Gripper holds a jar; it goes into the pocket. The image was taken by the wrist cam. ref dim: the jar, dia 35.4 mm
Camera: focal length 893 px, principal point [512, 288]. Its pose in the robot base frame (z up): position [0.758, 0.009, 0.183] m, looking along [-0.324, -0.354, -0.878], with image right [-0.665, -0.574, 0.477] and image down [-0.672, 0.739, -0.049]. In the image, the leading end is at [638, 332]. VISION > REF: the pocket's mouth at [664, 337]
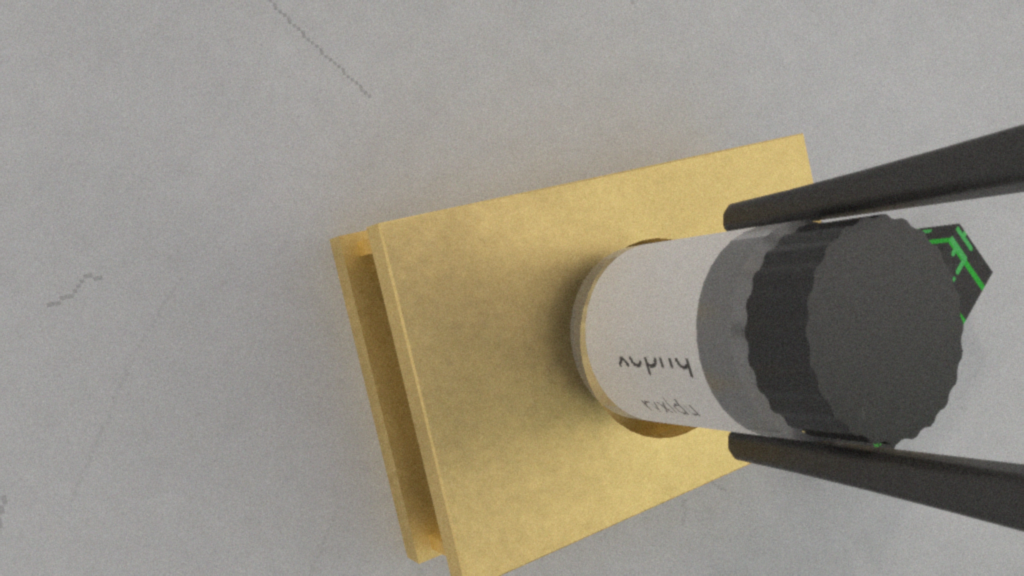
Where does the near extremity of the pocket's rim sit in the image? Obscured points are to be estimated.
[580, 338]
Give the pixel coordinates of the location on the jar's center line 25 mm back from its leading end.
[720, 331]
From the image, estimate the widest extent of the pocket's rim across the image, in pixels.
199
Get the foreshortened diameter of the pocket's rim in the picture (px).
158
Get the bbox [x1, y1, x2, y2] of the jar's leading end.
[574, 256, 697, 408]
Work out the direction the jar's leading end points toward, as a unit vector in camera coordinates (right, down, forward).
[-0.47, 0.05, 0.88]
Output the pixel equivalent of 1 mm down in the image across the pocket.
4.7
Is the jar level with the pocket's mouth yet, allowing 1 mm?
no
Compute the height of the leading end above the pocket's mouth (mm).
3
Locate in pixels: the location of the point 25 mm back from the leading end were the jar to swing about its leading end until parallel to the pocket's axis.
[720, 331]
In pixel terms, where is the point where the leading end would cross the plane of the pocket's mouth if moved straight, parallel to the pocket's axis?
[628, 332]
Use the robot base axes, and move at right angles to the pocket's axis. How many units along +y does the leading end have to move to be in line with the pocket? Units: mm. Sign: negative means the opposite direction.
-5
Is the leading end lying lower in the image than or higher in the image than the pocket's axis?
higher
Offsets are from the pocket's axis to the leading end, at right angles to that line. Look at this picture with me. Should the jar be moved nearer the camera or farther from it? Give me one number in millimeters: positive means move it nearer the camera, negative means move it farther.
-9 mm
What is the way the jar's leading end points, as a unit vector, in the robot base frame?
[-0.01, 0.00, -1.00]
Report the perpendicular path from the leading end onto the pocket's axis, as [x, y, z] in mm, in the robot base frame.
[-7.9, -5.3, 0.0]
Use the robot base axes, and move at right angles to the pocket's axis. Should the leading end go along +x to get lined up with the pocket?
no
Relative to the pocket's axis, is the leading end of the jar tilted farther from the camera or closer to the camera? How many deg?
0°
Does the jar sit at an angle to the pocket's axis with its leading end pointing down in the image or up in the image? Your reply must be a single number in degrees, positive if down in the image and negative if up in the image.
0
